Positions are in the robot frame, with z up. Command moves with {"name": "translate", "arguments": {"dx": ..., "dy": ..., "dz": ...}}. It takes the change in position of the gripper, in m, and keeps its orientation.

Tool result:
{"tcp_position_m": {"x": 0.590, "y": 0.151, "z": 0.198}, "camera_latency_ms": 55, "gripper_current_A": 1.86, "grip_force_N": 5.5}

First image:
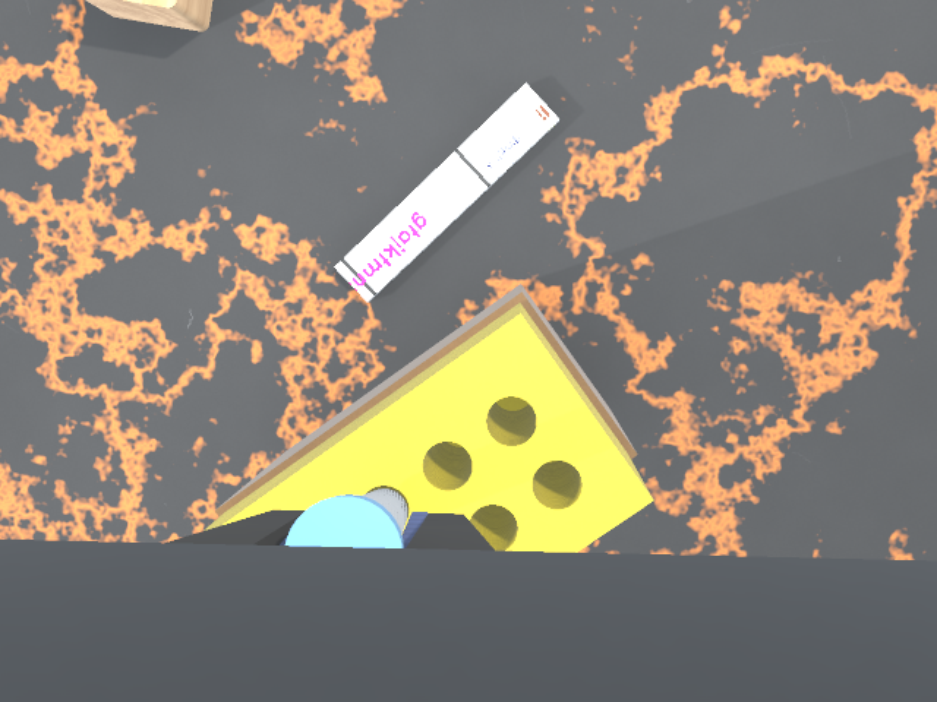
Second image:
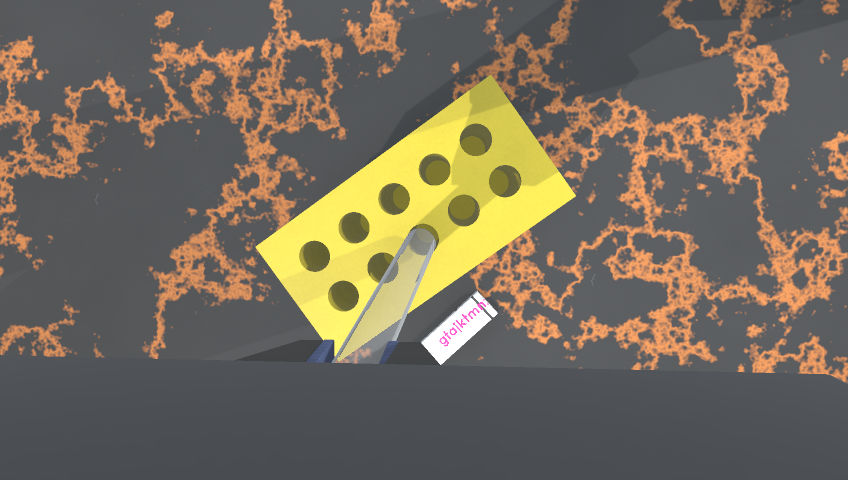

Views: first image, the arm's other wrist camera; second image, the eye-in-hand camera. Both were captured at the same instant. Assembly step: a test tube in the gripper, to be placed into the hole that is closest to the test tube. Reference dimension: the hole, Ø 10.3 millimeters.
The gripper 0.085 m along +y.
{"name": "translate", "arguments": {"dx": 0.000, "dy": 0.085, "dz": 0.000}}
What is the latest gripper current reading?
1.86 A
